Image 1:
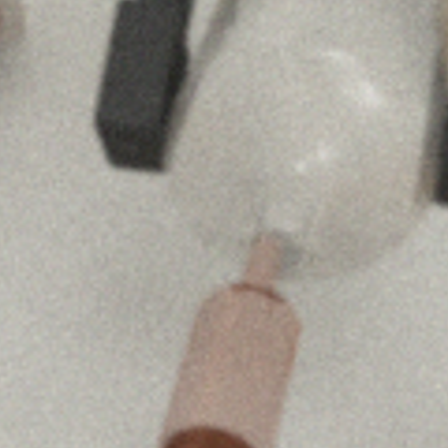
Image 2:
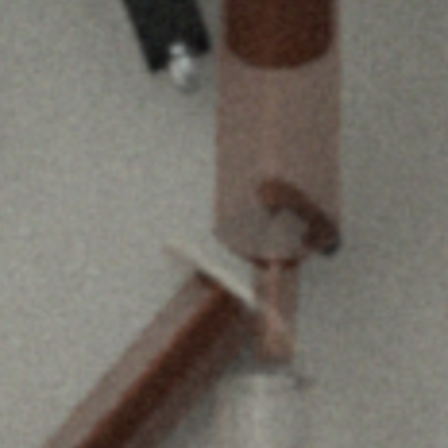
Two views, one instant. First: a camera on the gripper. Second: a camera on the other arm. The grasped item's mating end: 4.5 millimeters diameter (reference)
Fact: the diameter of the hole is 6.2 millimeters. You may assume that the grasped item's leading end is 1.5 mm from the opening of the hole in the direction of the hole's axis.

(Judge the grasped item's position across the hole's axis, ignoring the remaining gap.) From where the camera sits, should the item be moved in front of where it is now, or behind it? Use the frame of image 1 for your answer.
behind
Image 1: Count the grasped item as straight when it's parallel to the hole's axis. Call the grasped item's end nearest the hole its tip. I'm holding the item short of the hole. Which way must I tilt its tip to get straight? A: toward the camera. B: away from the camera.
B
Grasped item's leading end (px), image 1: [267, 247]
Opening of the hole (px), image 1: [274, 256]
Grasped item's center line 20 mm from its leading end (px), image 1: [237, 365]
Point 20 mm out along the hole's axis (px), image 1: [247, 361]
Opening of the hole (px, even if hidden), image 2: [266, 382]
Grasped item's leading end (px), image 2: [274, 361]
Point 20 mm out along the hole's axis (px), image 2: [268, 183]
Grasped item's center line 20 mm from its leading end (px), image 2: [277, 168]
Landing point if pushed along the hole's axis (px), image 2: [274, 376]
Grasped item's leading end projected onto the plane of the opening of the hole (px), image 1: [269, 240]
